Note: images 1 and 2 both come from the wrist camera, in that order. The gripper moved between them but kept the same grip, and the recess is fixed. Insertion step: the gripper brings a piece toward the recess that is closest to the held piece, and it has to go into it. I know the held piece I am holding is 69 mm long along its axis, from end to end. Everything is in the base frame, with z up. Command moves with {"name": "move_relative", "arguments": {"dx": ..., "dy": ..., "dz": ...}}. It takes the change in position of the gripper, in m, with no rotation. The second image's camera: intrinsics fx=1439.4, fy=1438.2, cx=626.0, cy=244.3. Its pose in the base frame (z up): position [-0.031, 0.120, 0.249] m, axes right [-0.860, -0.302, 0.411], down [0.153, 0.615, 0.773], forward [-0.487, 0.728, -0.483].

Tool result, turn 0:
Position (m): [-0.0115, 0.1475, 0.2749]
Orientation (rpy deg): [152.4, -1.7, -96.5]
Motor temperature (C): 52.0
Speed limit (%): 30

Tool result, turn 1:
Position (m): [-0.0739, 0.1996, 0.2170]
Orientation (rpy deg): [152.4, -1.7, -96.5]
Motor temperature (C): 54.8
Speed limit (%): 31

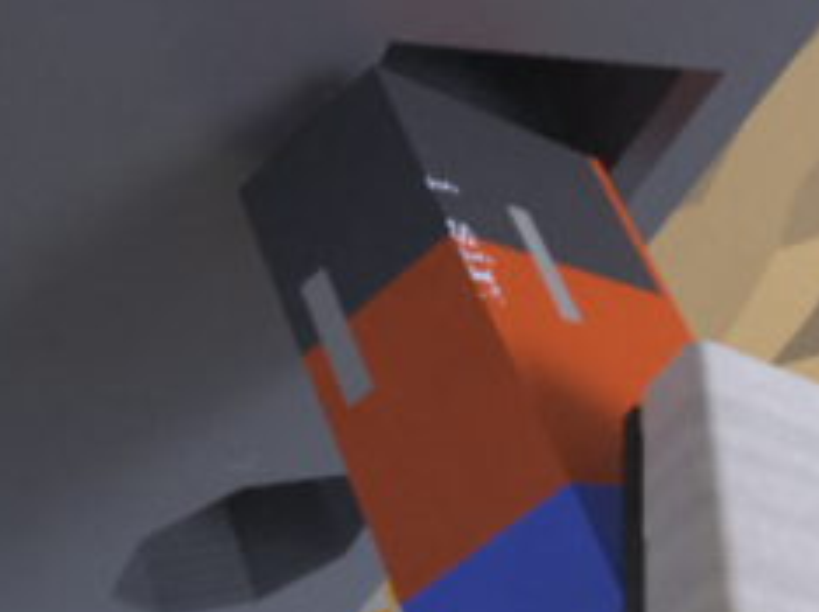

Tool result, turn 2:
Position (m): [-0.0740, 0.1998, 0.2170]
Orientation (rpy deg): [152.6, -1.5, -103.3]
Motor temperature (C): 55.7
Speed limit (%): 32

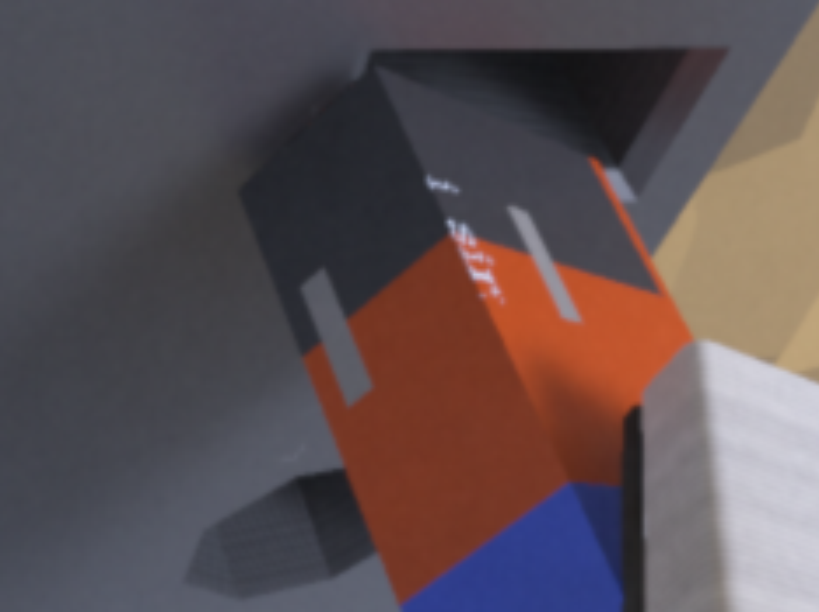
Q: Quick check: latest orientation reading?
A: [152.6, -1.5, -103.3]
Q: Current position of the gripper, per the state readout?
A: [-0.0740, 0.1998, 0.2170]
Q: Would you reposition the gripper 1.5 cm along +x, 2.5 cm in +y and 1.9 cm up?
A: {"name": "move_relative", "arguments": {"dx": 0.0150, "dy": 0.0250, "dz": 0.0190}}
